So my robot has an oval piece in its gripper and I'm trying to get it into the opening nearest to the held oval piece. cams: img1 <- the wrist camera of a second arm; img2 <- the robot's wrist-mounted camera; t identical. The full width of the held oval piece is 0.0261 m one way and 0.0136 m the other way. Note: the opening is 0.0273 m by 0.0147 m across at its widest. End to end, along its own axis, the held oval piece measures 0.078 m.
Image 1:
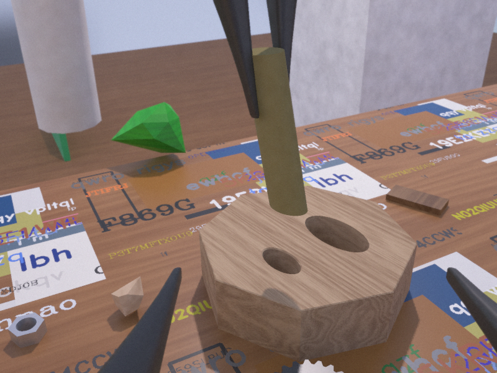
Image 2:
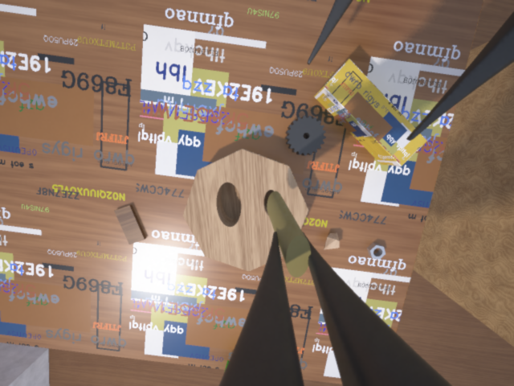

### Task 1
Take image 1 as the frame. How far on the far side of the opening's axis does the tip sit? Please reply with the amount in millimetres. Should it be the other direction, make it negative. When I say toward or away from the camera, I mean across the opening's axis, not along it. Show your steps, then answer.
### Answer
Image 1: tip at [288, 206], opening at [281, 260]
Image 2: tip at [274, 205], opening at [271, 203]
Let g be the gap along the axis, d the offset away from image 1's camera, and s the offset to the right in image 1
s ≈ 2.9 mm
In image 1 it looks 26.9 mm out along the axis: 0.8 g + 0.59 d = 26.9
In image 2 it looks 2.4 mm across the axis (right is positive): -0.8 d - 0.6 s = 2.4
Solving: g = 37.4 mm, d = -5.2 mm
Answer: -5.2

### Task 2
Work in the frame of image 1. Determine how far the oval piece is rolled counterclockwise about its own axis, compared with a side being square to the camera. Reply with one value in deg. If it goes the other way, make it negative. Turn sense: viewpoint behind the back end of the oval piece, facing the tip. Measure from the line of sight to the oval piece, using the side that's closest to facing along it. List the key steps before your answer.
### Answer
Across its tip, its midline runs from [277, 211] to [298, 201]
Square to the camera, that would run from [274, 208] to [301, 204]
So it's rolled about 34° counterclockwise
Answer: 34

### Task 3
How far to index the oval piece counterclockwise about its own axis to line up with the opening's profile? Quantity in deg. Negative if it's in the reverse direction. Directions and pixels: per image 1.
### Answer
3

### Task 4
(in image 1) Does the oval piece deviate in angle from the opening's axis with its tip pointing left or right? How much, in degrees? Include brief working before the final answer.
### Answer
Tip at [288, 206]
50 mm back along its center line: [272, 112]
If it were straight, that would be at [290, 112]
The difference has a component of 17.8 px left
At about 2.17 px/mm, that's 17.8 / 2.17 = 8.2 mm
Its back end leans asin(8.2 / 50) = 9° that way, so its tip points right
Answer: 9° right

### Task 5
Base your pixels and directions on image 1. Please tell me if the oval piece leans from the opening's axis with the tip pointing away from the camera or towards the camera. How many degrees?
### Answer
3° towards

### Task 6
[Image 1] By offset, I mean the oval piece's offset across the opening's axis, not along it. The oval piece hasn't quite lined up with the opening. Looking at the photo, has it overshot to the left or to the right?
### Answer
It has overshot to the right.

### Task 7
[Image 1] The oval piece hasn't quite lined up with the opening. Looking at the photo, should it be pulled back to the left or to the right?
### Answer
It should be pulled back to the left.

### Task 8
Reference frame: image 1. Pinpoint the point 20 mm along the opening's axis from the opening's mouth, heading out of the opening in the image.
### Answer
[281, 229]

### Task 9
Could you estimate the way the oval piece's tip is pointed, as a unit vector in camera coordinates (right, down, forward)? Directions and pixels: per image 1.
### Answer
[0.18, 0.89, 0.41]

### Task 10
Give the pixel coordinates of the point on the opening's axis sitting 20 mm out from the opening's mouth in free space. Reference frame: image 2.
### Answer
[272, 207]

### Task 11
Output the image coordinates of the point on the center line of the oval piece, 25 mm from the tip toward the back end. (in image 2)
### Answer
[280, 217]

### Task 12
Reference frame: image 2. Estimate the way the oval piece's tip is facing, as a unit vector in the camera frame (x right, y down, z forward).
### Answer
[-0.09, -0.31, 0.95]

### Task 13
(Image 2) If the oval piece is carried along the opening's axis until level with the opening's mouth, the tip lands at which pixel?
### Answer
[272, 197]

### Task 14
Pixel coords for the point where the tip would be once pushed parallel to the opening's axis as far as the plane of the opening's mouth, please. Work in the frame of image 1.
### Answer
[286, 266]
